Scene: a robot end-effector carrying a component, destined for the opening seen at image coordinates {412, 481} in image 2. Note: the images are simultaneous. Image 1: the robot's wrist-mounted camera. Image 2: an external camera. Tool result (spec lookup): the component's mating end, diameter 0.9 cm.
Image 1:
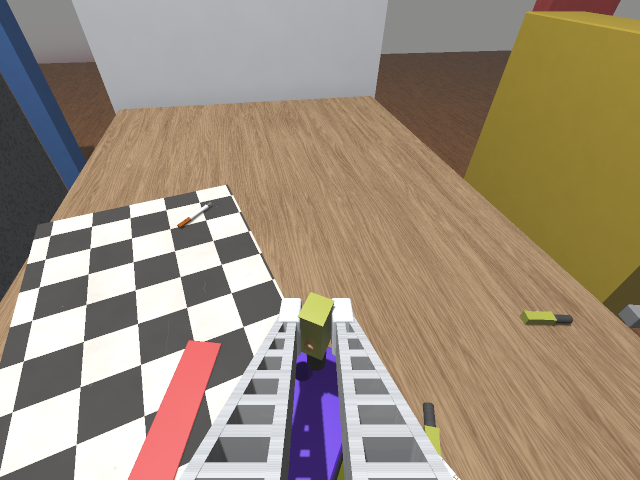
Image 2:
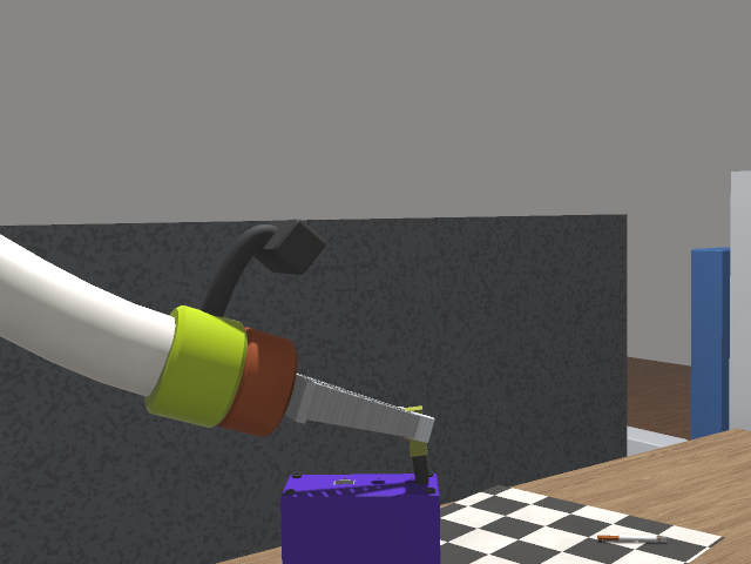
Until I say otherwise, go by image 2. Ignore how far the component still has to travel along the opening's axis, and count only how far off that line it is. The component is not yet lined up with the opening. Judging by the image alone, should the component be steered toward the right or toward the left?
Toward the left
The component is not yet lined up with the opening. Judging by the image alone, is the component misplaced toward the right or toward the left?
Toward the right
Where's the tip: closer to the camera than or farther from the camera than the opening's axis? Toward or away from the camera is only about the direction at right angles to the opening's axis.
Closer
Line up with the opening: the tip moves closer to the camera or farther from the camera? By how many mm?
Farther, 4.1 mm
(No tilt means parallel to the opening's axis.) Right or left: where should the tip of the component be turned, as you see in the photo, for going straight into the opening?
left
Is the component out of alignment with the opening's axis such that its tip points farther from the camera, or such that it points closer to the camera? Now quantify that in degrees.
Farther, 1 degree
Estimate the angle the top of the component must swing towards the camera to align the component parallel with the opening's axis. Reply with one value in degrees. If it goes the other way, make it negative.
-1
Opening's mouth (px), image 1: (302, 371)
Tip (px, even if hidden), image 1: (316, 361)
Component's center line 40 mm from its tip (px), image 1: (316, 320)
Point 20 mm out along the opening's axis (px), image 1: (302, 348)
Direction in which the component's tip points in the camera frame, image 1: [0.00, 0.68, 0.73]
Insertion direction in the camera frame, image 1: [-0.02, 0.75, 0.66]
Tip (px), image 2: (422, 482)
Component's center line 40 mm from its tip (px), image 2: (415, 422)
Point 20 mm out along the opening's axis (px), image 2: (411, 451)
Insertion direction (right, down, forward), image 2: [0.02, 1.00, 0.06]
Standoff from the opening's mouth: 0.6 mm
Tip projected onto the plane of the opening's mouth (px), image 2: (422, 483)
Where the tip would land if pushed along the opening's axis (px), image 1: (316, 362)
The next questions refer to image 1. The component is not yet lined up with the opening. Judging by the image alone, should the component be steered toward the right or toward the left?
Toward the left
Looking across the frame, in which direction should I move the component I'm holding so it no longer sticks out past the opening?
To the left.
